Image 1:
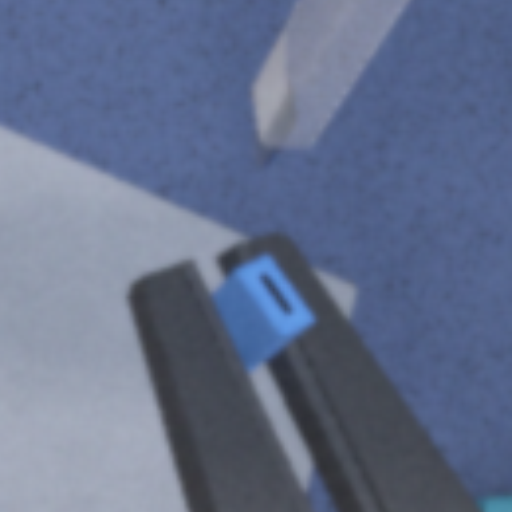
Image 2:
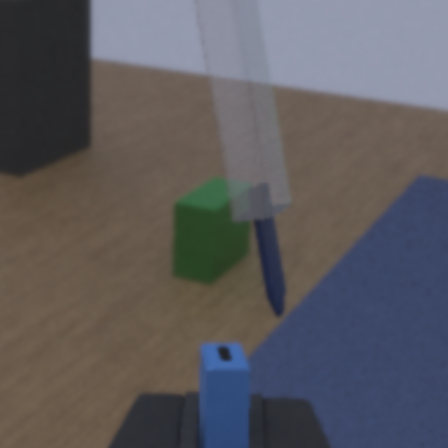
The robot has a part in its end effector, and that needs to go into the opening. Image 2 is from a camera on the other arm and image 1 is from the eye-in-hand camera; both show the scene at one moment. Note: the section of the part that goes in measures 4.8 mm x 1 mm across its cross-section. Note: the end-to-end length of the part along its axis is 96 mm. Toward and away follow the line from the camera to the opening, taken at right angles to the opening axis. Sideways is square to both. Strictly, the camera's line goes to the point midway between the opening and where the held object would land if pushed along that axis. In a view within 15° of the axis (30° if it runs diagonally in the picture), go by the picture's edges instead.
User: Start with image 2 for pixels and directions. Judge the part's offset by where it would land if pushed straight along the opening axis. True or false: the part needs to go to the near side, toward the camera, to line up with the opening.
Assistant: True
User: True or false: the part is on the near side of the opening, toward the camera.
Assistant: False
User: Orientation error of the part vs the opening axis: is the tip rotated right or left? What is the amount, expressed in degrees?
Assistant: right, 11°
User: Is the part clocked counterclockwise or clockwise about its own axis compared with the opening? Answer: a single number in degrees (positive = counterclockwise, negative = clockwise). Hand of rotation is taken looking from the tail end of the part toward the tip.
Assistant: -28
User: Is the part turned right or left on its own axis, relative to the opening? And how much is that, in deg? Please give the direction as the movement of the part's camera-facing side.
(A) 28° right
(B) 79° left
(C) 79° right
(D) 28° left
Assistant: D
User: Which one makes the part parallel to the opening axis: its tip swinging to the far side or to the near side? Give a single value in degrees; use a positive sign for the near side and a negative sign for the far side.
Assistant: +1
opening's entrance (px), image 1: (275, 293)
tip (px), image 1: (257, 156)
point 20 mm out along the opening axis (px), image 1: (360, 217)
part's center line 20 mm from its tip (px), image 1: (300, 84)
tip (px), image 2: (280, 315)
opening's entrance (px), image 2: (224, 353)
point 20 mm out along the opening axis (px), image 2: (229, 158)
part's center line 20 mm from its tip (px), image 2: (251, 146)
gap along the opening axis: 0.000 m
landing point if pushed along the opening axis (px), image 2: (280, 317)
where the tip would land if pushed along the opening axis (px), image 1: (256, 157)
